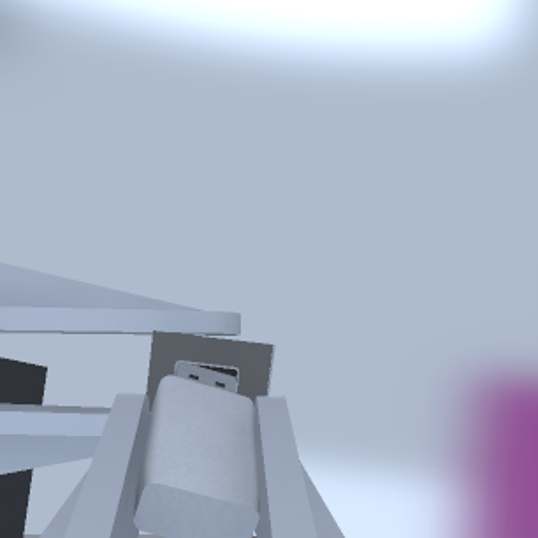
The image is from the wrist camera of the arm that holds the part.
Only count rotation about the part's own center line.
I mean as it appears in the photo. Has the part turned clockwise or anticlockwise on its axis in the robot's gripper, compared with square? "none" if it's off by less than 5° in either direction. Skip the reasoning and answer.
Clockwise
